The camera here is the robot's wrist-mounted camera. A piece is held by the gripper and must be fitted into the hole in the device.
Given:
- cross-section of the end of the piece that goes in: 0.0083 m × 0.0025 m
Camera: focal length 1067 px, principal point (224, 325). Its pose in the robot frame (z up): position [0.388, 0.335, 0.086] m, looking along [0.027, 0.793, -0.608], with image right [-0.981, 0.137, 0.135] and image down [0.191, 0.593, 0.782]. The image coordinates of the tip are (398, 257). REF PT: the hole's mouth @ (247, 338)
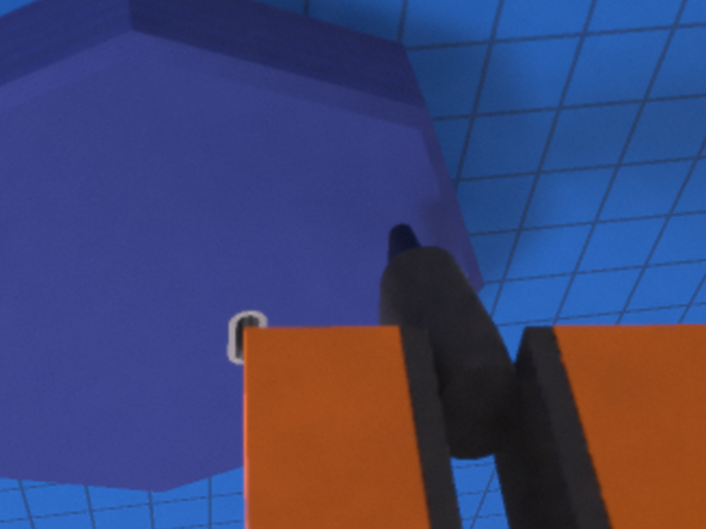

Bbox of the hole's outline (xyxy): [234, 315, 259, 359]
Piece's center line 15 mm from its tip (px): (440, 339)
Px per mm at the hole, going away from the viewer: 5.1
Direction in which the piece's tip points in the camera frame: [-0.12, -0.55, 0.82]
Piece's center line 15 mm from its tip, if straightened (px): (435, 375)
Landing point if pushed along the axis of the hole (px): (389, 229)

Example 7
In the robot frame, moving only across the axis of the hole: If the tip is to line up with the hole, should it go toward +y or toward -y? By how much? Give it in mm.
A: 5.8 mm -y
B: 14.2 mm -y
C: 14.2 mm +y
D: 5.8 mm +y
C

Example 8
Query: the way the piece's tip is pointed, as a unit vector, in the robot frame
[0.04, 0.31, -0.95]

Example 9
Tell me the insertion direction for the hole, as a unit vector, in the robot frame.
[0.00, 0.00, -1.00]

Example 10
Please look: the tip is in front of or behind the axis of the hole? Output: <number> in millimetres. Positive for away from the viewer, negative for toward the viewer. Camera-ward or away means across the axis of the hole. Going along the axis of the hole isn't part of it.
-12.8

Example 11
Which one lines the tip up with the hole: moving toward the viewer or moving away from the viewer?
Away

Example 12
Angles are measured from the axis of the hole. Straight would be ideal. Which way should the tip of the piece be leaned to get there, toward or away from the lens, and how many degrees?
Toward the lens, 18°

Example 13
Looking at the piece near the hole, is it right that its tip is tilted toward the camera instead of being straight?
No

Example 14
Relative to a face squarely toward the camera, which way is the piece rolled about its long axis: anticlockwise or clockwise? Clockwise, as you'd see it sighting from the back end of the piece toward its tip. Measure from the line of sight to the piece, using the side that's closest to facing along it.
Clockwise

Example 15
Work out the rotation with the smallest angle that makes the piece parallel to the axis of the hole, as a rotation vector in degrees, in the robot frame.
[-18, 2, 0]
